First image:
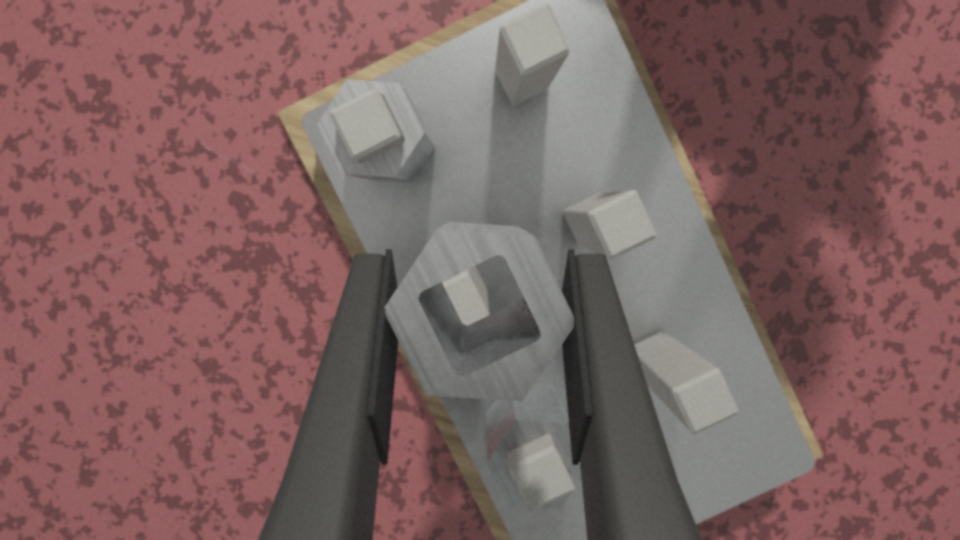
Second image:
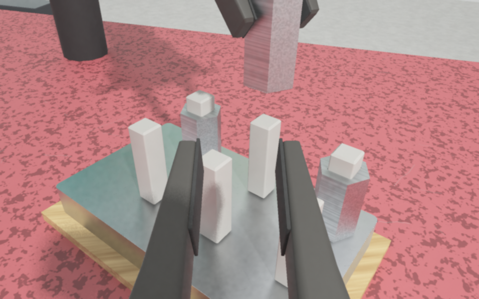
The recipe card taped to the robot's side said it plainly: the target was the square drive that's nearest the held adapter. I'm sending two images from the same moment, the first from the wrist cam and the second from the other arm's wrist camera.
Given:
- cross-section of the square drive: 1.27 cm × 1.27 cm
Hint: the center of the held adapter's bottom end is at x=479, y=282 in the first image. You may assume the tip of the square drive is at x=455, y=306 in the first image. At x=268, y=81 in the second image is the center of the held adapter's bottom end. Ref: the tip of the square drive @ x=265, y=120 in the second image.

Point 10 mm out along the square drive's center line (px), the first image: x=453, y=313
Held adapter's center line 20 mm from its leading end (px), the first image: x=479, y=296
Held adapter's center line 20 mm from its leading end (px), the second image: x=271, y=40
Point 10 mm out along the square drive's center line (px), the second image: x=267, y=104
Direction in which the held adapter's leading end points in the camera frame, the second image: [-0.02, 0.82, 0.58]
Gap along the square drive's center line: 2.8 cm
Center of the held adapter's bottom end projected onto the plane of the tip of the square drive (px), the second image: x=265, y=130
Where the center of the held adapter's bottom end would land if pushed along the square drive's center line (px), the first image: x=479, y=269

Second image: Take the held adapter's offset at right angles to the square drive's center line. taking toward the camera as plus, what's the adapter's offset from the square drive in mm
+11 mm

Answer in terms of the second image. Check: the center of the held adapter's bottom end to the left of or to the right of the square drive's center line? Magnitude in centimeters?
0.0 cm

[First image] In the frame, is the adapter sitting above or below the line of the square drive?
Above

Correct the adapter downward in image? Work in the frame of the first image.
Yes
